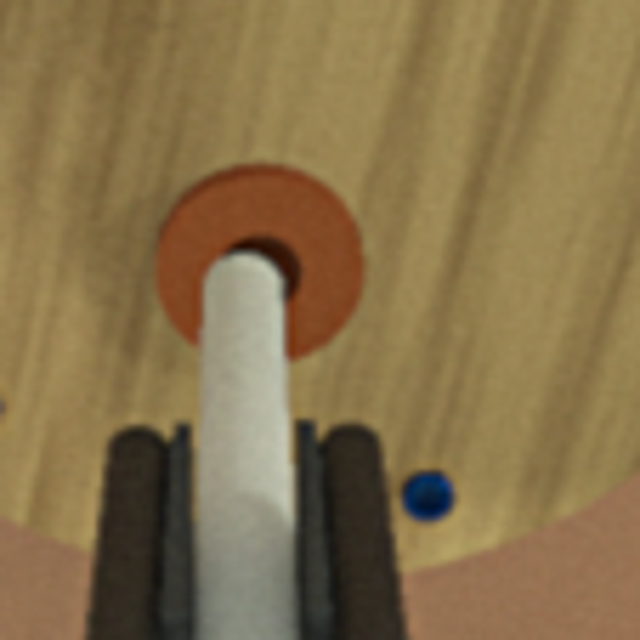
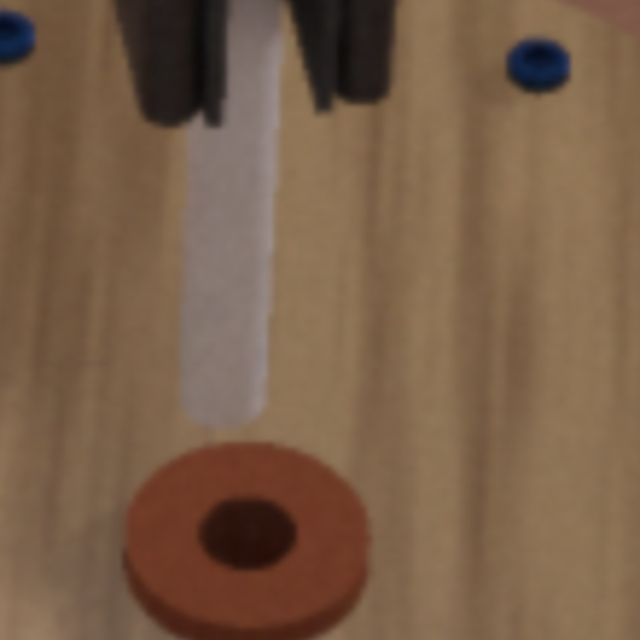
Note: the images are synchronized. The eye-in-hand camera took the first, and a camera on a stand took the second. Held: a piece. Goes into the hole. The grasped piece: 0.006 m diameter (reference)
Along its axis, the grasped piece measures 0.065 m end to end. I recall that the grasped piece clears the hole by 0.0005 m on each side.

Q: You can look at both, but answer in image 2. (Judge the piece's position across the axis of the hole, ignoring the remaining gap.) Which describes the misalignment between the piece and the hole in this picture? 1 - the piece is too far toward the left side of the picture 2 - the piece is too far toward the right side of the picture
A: 1

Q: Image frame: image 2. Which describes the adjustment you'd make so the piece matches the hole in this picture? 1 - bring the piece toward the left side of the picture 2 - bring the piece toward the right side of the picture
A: 2

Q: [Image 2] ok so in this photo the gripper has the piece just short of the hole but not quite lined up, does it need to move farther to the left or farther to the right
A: farther to the right

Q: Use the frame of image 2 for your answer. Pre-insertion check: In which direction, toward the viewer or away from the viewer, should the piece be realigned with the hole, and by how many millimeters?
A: Toward the viewer, 3.2 mm

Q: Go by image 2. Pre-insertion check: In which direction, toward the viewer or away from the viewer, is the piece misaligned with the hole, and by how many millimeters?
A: Away from the viewer, 3.2 mm
